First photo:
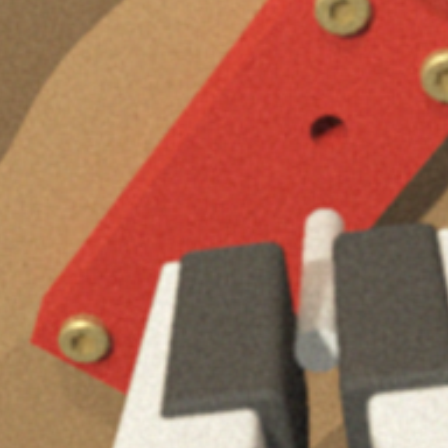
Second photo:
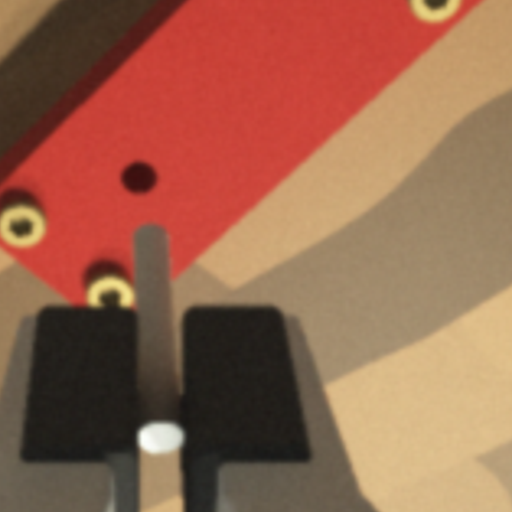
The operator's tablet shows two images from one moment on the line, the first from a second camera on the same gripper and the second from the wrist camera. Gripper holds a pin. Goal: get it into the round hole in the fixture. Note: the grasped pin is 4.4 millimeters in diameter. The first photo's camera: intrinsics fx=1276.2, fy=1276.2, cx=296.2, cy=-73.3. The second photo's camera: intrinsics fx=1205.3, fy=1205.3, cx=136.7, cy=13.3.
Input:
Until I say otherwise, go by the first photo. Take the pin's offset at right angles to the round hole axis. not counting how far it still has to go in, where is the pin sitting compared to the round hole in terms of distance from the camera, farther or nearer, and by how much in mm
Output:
farther, 2 mm
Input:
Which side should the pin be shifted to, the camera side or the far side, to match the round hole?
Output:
The camera side, 2 mm.
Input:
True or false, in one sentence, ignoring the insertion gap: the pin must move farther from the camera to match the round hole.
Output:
False, it must not move farther from the camera.
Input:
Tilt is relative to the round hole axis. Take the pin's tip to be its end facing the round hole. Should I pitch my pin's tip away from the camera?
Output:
No.
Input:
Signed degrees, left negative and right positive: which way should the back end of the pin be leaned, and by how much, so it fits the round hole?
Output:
+2°
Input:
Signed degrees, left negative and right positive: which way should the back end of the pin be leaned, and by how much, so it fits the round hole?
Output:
+2°
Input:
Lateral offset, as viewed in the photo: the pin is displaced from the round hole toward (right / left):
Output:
Left
